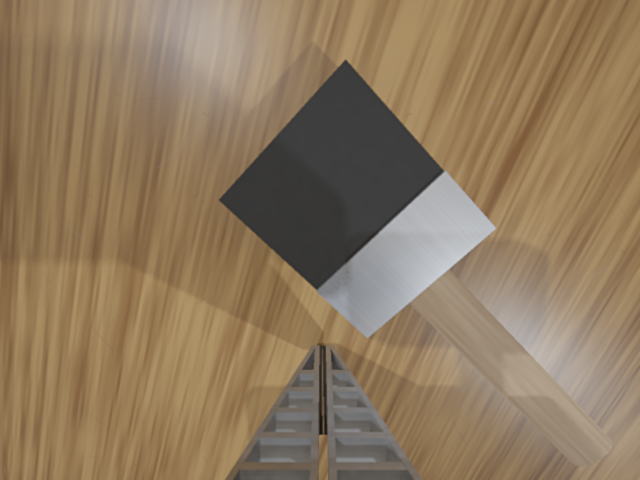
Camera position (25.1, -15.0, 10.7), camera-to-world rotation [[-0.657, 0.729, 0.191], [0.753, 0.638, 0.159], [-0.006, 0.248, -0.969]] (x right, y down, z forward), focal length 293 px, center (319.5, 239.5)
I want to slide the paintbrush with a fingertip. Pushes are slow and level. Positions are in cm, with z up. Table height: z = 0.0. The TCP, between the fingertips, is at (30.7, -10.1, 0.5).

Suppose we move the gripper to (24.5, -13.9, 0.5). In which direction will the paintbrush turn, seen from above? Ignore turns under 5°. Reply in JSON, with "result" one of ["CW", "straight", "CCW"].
{"result": "CW"}
